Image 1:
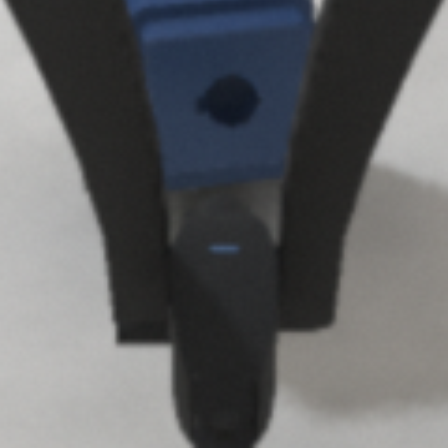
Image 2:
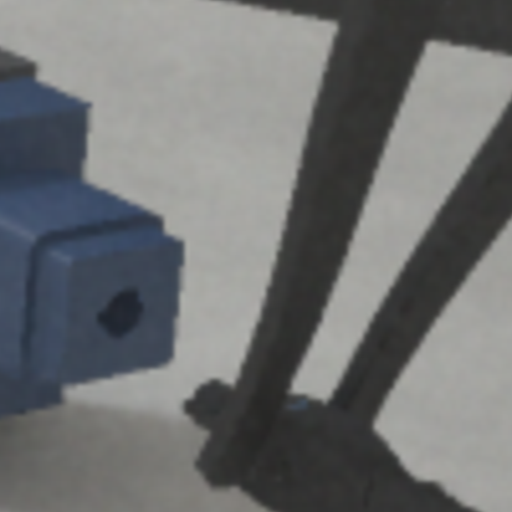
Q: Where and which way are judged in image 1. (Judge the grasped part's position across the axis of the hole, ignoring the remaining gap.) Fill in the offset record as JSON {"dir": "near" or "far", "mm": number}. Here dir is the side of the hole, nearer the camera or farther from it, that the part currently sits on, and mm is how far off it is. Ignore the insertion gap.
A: {"dir": "far", "mm": 4.2}
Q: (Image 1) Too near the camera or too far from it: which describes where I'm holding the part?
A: Too far from it.
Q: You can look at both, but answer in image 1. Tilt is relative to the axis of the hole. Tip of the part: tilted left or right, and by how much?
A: Right by 5.9°
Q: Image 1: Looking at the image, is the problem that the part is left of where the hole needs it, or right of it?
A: It's left of it.
